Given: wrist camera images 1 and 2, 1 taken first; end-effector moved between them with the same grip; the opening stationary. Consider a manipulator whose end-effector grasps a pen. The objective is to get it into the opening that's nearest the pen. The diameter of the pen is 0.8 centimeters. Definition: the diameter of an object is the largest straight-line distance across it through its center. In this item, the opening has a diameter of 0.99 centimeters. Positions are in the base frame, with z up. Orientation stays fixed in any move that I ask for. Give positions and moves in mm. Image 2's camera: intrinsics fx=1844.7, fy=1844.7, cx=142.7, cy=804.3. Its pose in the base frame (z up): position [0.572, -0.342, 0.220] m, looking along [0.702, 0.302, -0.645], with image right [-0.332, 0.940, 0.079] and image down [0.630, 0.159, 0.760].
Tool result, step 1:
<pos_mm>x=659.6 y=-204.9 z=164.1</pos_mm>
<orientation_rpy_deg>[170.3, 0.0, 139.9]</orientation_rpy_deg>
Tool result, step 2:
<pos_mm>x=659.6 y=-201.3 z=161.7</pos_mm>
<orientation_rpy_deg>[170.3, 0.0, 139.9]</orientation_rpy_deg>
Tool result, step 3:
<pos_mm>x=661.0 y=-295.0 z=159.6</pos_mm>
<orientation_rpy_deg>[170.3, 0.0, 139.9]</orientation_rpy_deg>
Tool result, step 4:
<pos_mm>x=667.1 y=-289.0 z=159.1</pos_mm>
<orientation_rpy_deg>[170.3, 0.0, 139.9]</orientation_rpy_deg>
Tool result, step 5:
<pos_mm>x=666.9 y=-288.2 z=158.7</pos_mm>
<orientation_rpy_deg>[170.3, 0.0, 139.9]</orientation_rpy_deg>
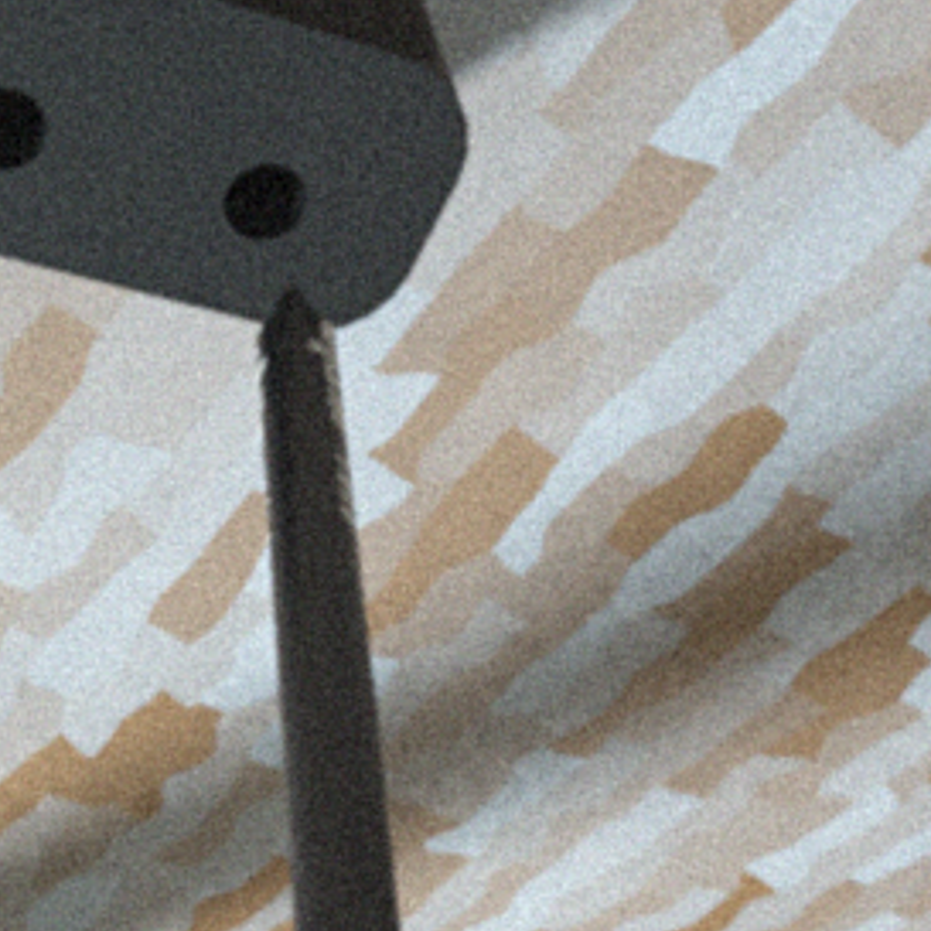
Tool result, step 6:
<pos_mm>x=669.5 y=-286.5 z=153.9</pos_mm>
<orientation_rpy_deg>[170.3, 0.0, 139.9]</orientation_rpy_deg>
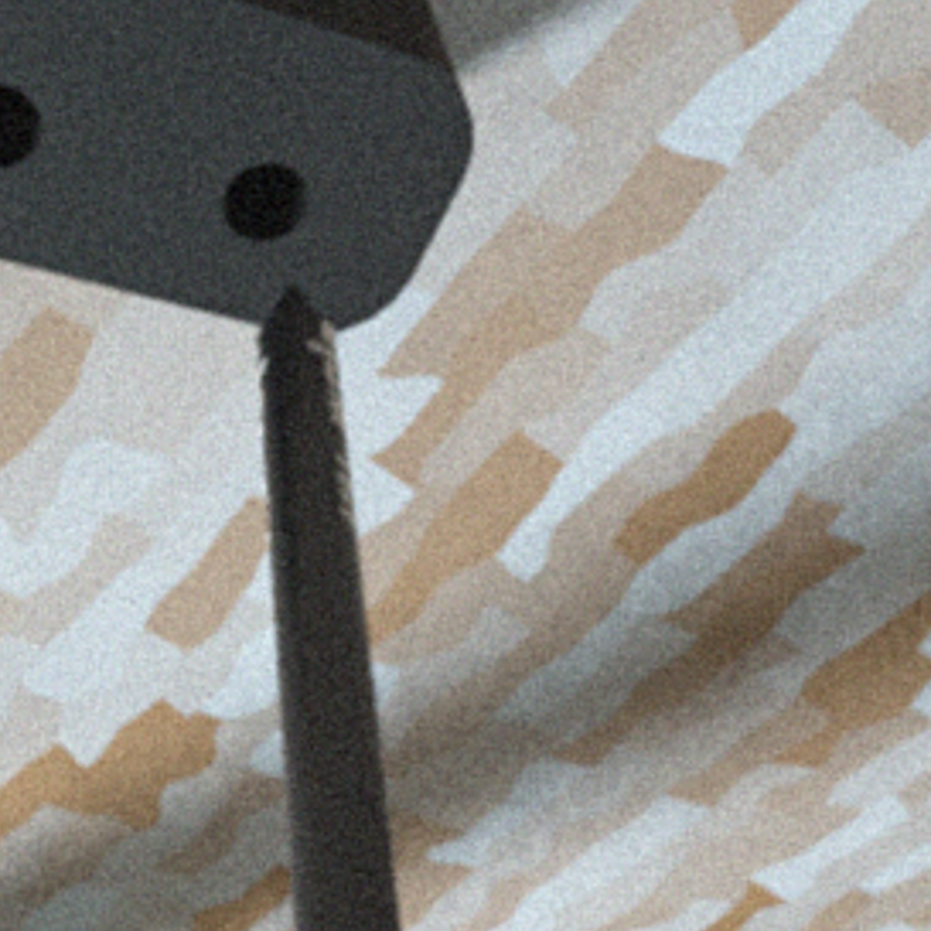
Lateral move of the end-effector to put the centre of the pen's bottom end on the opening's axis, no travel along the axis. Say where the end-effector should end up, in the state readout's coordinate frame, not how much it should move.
x=671.8 y=-285.9 z=153.9
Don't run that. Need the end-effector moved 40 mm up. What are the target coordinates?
x=669.5 y=-286.5 z=193.9
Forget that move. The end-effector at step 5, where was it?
x=666.9 y=-288.2 z=158.7
